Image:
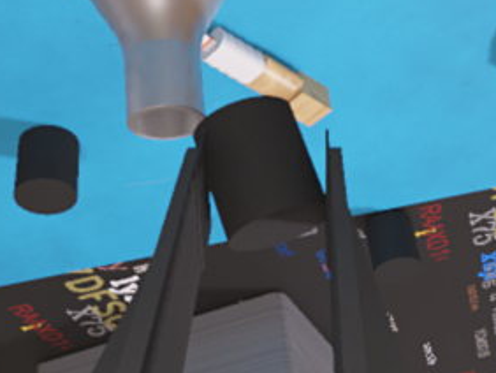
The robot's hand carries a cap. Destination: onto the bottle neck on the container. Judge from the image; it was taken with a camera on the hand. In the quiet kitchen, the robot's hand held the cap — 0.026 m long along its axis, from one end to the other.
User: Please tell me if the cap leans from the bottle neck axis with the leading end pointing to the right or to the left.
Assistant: Left
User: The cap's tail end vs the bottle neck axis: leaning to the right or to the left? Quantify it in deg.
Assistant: 13° right
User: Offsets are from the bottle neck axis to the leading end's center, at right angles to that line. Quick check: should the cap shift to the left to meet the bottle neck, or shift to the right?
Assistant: It should shift to the left.
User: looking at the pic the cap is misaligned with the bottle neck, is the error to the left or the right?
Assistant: to the right
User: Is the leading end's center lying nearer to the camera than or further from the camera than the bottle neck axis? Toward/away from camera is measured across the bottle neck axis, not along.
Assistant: Nearer
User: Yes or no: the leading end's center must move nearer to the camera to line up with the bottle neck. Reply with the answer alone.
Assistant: No
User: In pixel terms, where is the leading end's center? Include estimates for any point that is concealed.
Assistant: (242, 122)
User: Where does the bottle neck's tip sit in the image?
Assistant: (166, 124)
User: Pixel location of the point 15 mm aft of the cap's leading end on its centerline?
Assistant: (263, 182)
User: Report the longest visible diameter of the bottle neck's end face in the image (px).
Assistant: 79
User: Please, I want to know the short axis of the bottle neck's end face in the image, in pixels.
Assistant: 35
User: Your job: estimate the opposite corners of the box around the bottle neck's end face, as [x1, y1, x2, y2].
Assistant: [126, 105, 205, 140]
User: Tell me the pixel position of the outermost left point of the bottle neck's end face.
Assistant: (126, 126)
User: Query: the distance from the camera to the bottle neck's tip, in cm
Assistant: 19.1 cm
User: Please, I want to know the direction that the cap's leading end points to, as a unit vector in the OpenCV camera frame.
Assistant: [-0.34, -0.88, 0.34]
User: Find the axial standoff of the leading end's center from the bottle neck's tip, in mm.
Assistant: 2.6
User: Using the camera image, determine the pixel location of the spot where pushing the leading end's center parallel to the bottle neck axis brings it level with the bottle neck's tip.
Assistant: (241, 111)
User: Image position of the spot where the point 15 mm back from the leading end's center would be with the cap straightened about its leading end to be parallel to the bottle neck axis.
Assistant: (248, 185)
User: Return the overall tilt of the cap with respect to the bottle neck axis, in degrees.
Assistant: 13
